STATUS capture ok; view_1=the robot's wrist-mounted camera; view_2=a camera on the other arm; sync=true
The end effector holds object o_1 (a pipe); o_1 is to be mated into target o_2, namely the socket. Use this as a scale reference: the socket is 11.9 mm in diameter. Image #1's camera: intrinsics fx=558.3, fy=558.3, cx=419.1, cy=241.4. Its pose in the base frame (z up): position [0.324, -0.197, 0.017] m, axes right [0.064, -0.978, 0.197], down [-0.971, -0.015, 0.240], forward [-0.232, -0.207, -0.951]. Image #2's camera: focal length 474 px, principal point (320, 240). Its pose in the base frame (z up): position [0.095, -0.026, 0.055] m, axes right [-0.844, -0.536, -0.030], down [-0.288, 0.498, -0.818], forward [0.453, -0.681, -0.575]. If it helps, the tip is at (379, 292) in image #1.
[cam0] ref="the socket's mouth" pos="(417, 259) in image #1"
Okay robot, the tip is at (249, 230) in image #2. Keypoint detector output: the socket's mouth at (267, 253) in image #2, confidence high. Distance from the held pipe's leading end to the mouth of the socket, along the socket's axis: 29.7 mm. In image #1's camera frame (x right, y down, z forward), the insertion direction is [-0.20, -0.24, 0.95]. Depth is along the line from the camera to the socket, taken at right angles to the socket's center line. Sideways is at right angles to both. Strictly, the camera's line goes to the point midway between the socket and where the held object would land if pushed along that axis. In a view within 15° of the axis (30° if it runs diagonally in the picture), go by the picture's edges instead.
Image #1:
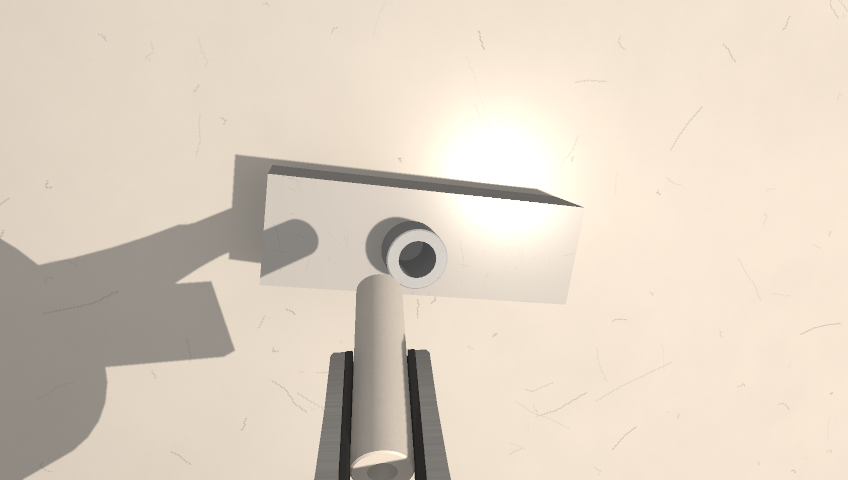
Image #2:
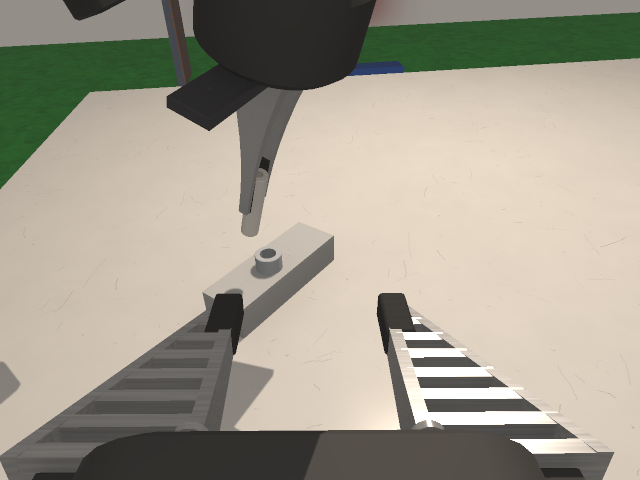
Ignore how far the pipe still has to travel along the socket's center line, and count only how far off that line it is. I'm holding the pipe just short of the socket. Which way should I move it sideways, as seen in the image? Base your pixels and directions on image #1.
Right.
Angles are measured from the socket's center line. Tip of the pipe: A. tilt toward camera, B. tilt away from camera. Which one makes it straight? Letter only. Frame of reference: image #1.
B
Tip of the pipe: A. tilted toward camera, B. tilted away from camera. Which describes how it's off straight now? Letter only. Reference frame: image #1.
A
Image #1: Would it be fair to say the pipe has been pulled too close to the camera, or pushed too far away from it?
pulled
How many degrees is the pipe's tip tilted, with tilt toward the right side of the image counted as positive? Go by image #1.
15°
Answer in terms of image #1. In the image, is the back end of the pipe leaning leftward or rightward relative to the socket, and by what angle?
Leftward, 15°
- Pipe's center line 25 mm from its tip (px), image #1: (380, 365)
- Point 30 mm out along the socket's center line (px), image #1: (439, 290)
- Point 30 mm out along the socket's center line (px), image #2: (263, 218)
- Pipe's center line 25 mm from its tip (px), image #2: (253, 204)
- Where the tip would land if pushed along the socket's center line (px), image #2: (254, 265)
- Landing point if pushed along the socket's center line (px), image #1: (366, 260)
